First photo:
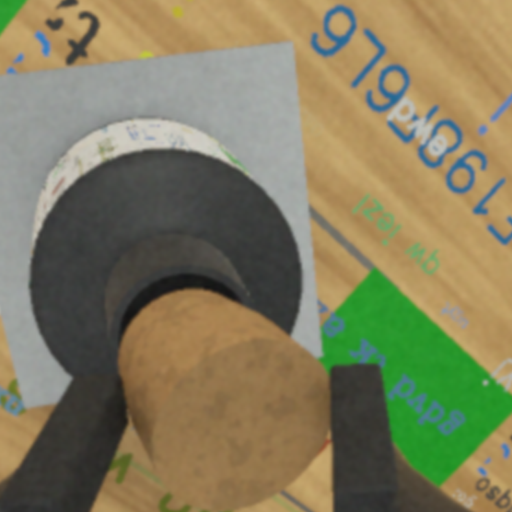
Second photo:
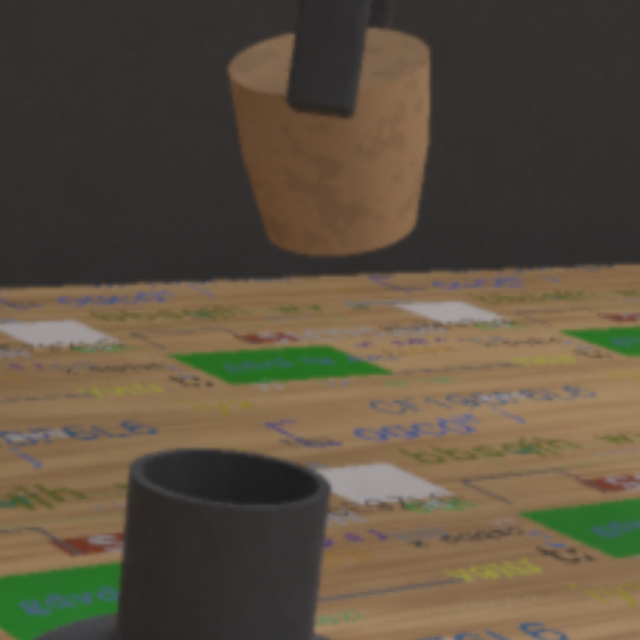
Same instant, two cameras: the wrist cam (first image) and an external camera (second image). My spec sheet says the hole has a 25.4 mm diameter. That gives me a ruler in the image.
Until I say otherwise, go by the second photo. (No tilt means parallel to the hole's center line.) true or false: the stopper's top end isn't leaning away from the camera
true
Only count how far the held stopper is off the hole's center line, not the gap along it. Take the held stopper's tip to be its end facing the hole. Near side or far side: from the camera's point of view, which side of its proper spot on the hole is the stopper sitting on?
Far side
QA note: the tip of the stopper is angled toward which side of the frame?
Right
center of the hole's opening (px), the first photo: (186, 339)
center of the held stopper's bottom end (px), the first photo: (184, 352)
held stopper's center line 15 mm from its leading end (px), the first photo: (224, 401)
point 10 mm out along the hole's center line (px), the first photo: (193, 358)
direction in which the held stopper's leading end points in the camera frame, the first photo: [-0.46, -0.51, 0.72]
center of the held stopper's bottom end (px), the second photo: (340, 224)
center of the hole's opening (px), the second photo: (230, 477)
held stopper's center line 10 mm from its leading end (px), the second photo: (335, 153)
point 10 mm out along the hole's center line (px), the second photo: (237, 407)
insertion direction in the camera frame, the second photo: [-0.10, 0.93, 0.36]
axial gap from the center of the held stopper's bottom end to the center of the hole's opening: 36 mm
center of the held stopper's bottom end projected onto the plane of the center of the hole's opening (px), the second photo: (311, 482)
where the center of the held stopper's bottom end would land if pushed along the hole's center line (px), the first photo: (162, 283)
